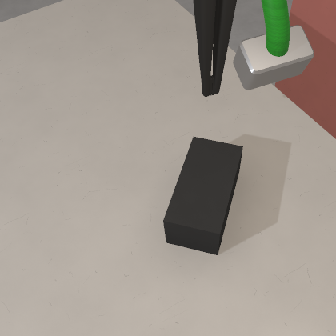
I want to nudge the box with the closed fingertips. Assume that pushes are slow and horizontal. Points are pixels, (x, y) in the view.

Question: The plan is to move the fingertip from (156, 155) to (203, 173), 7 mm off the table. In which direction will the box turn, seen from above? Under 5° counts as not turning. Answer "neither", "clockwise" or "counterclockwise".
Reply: clockwise
